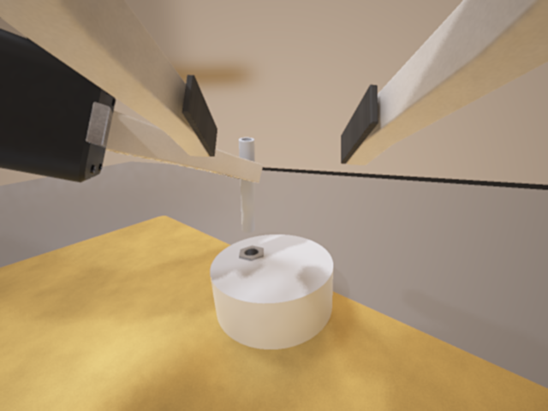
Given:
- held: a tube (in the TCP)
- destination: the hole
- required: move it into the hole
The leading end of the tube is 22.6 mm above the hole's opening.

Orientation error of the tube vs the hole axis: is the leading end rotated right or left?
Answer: left
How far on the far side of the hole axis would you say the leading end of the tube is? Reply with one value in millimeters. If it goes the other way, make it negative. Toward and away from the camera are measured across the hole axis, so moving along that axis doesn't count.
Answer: -0.4
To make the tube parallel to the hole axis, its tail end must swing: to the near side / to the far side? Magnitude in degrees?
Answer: far side, 10°
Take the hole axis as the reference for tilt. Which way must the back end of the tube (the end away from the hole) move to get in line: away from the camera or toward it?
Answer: Away from the camera
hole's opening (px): [251, 251]
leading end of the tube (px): [248, 229]
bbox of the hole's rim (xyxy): [244, 248, 258, 255]
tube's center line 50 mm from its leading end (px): [247, 175]
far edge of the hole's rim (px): [251, 248]
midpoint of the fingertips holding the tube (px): [250, 172]
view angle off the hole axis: 61°
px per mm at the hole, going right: 1.1
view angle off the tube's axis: 56°
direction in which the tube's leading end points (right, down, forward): [-0.03, 0.87, 0.48]
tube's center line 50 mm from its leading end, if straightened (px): [242, 172]
